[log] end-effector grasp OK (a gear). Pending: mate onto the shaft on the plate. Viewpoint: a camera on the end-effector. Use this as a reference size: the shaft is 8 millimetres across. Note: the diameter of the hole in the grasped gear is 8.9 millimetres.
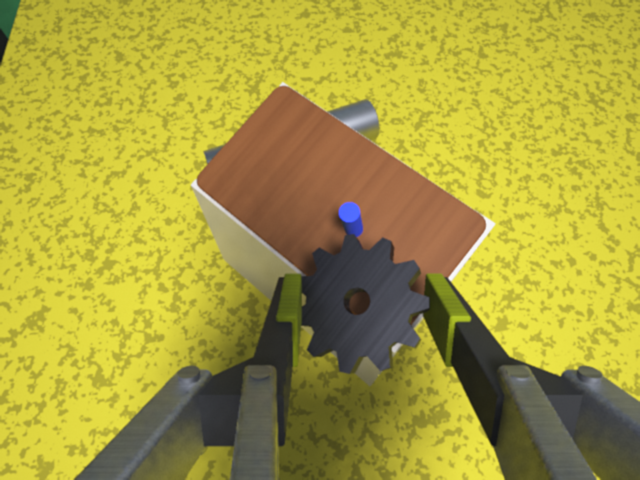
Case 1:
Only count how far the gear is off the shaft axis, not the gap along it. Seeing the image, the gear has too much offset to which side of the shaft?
The right
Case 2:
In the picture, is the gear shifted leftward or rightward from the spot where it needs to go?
It's shifted rightward.
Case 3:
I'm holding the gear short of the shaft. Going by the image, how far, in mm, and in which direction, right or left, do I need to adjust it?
4 mm, left
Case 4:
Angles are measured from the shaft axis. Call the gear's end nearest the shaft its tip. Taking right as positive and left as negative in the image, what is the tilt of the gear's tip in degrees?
7°
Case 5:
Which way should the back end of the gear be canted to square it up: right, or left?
It should be canted right.
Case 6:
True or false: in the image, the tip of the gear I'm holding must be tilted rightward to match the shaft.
False
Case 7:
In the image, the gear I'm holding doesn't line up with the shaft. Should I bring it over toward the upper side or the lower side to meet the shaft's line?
upper
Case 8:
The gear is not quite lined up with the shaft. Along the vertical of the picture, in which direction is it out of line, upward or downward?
Downward
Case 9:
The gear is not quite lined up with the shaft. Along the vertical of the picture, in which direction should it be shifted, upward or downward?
Upward
